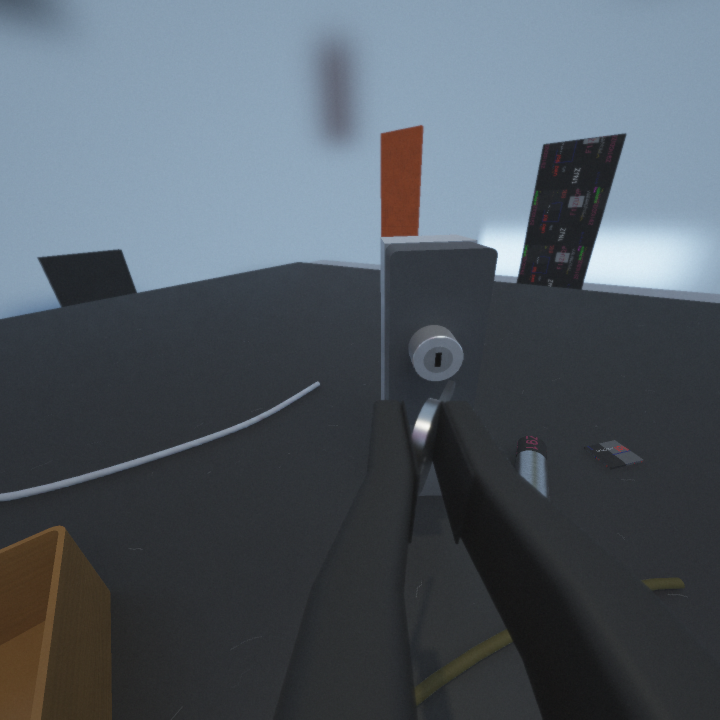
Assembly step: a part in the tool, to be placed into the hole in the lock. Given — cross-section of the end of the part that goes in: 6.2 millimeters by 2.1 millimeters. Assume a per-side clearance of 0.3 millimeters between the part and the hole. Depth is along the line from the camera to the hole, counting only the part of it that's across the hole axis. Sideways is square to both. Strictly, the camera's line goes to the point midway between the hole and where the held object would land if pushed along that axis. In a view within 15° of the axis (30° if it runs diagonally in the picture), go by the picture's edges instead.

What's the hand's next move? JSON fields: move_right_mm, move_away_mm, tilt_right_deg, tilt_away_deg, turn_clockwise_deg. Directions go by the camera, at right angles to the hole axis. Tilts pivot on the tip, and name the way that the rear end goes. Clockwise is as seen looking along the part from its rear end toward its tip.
{"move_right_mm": -0.5, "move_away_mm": 0.9, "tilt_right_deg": 22, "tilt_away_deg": 15, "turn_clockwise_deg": -2}
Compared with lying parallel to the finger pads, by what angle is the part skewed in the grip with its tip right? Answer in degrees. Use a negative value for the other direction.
26
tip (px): (452, 384)
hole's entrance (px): (438, 359)
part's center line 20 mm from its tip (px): (438, 414)
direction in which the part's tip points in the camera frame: [0.45, -0.38, 0.81]
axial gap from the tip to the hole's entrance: 21.8 mm
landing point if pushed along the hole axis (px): (438, 357)
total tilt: 26 degrees
